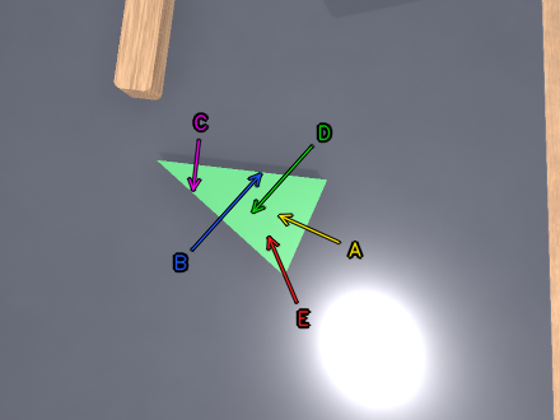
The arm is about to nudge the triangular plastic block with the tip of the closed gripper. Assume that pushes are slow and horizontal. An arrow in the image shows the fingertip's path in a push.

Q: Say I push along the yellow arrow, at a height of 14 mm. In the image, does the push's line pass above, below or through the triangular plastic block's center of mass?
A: Through it

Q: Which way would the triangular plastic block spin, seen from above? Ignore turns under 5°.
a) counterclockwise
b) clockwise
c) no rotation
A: c
